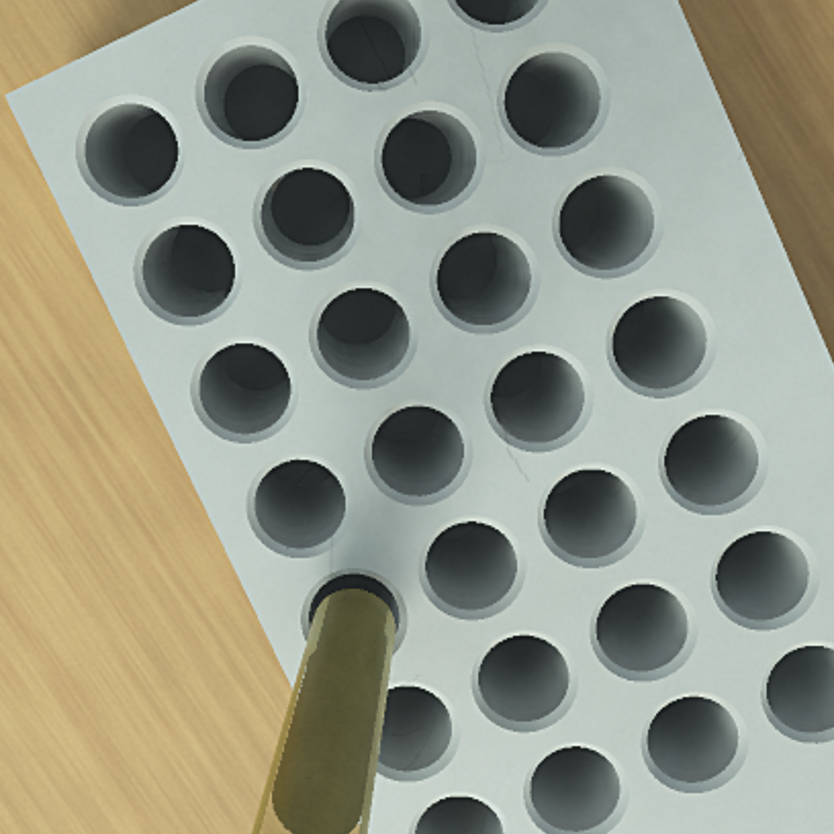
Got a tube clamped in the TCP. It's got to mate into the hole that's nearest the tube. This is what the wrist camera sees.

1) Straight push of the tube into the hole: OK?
Not yet. Tilt the tube's tail end 6° right and 4° towards the camera, pivoting on its tip. Move the tube 0.5 mm towards the camera. Then push it straight in.
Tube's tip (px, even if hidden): [354, 625]
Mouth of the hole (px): [354, 620]
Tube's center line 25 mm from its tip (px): [338, 699]
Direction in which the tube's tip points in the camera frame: [0.14, -0.19, 0.97]
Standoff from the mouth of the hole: 0.8 mm
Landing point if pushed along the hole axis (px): [354, 623]
